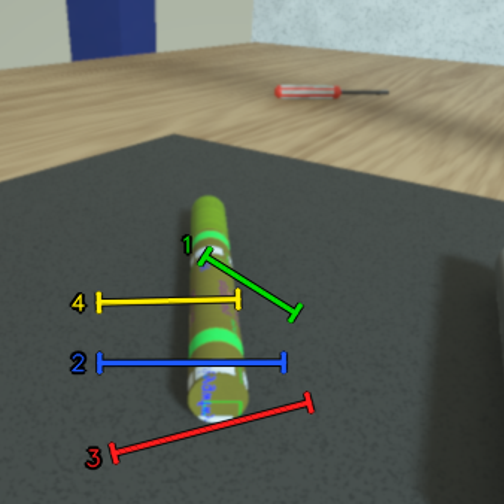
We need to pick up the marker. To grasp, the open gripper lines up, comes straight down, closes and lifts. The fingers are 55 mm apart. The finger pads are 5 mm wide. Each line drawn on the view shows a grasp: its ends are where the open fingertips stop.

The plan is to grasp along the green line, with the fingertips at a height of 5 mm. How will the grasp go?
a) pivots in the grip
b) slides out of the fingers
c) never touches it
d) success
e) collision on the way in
e
